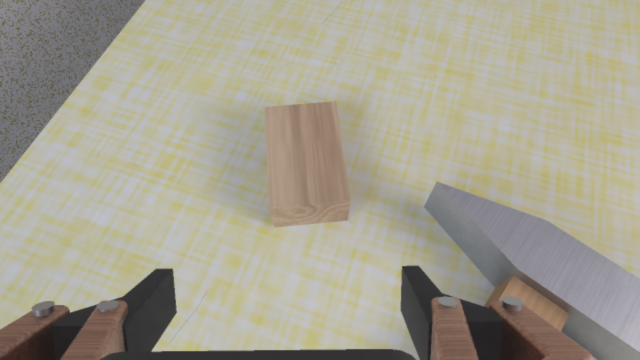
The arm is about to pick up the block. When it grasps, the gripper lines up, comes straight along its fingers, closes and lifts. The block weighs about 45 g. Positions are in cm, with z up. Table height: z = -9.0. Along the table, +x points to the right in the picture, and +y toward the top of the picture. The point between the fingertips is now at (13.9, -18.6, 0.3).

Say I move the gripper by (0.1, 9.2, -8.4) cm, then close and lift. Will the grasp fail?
No.

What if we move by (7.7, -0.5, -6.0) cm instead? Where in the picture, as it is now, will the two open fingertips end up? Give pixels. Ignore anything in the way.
(397, 336) and (559, 335)

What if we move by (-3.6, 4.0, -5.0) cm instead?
(145, 228) and (296, 227)
